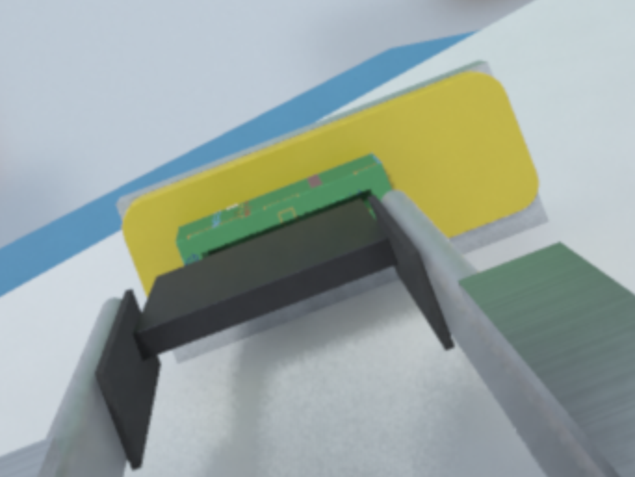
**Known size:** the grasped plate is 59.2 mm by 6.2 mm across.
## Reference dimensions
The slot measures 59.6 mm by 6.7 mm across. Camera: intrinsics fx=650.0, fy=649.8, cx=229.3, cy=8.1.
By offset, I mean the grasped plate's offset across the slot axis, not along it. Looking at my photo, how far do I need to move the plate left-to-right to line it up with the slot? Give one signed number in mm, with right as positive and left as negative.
+8.9 mm
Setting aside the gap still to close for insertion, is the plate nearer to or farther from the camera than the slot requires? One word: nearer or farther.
nearer
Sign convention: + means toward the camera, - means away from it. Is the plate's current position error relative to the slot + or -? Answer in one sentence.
The error is +.
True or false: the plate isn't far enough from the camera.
True
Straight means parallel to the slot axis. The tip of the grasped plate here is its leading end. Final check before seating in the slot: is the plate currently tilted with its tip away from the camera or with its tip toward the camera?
It is tilted with its tip 4° away from the camera.
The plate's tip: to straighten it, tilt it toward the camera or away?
Toward, by 4°.
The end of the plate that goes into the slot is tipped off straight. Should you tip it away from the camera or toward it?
toward
